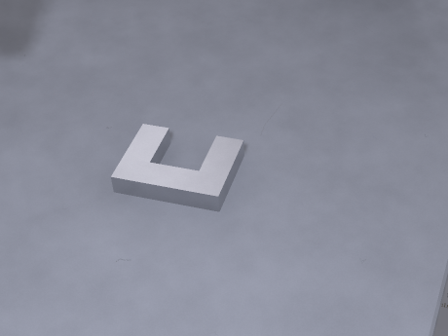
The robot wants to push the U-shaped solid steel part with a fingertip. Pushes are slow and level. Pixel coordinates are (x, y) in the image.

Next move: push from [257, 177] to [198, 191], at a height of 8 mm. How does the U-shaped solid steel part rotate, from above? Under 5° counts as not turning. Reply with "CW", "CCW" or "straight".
CW
